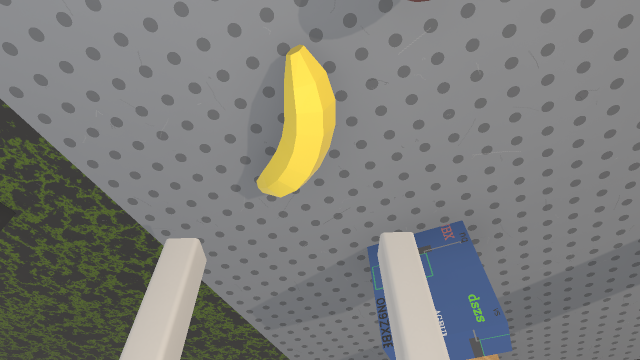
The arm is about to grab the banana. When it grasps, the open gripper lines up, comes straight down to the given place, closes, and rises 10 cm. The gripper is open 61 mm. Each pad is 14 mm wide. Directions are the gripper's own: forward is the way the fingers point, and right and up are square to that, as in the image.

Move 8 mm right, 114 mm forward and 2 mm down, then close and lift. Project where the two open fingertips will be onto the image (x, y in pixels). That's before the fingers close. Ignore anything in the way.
(260, 98) and (363, 96)

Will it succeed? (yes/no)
yes
